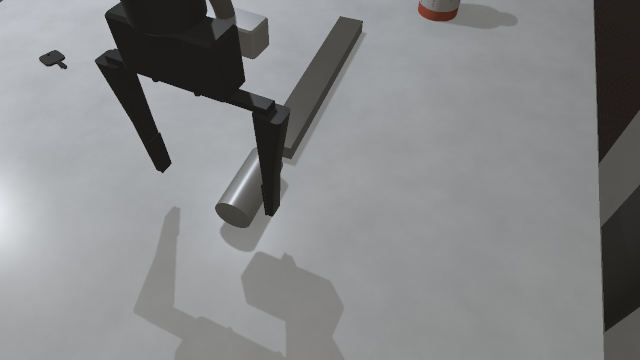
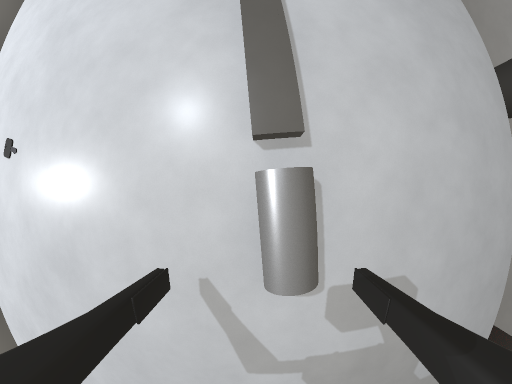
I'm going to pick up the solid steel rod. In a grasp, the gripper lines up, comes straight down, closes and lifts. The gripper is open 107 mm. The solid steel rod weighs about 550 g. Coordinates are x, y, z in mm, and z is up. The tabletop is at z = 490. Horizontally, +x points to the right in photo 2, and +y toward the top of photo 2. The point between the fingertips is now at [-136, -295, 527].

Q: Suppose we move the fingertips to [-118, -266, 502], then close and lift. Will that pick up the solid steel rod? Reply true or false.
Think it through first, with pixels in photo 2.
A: Open fingertips: [206, 225] and [365, 222]
Their height above the table: 12 mm
Way in: clear.
The fingers overlap it by 23 mm from their tips.
Width at the pads: 35 mm
Once gripped, the pads press on it head-on.
Weight: about 550 g
Center of mass: [288, 229], 2 mm horizontally from the middle of where it's gripped
The pads can hold that.
Answer: true
